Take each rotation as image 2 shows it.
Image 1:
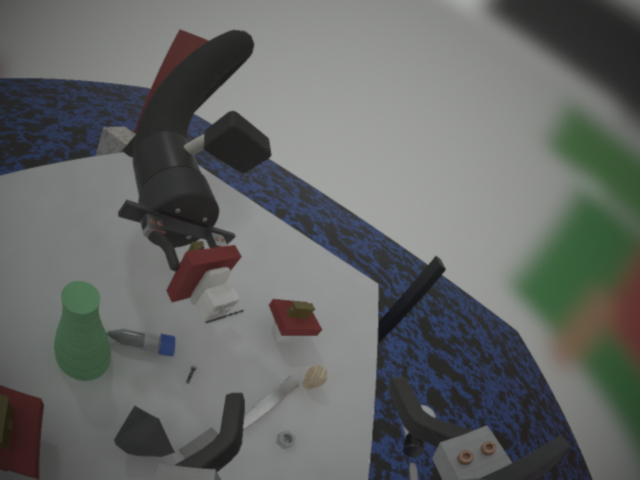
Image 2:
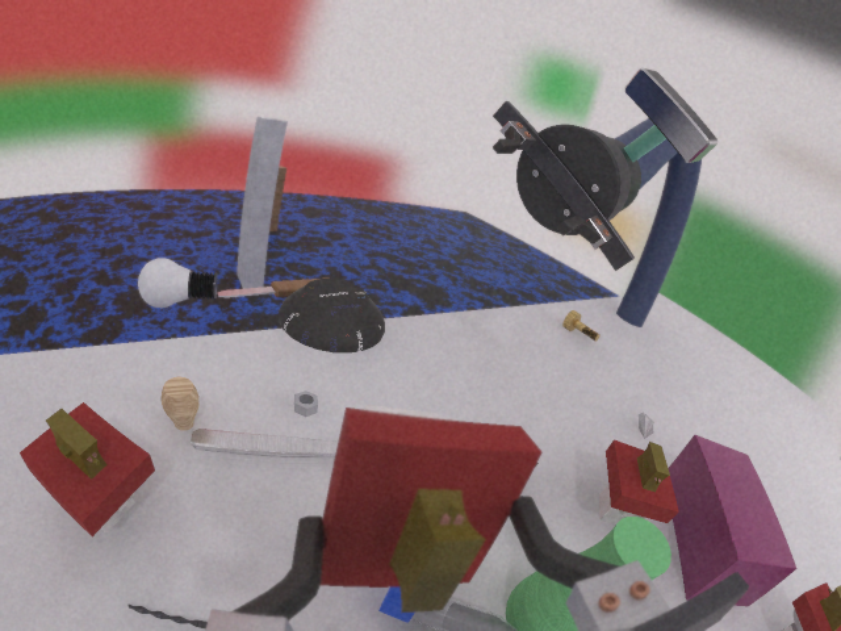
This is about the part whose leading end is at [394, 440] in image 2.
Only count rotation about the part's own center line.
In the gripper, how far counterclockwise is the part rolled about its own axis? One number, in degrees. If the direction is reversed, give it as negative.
-16.8
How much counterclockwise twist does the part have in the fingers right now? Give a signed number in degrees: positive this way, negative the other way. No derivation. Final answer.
-16.8
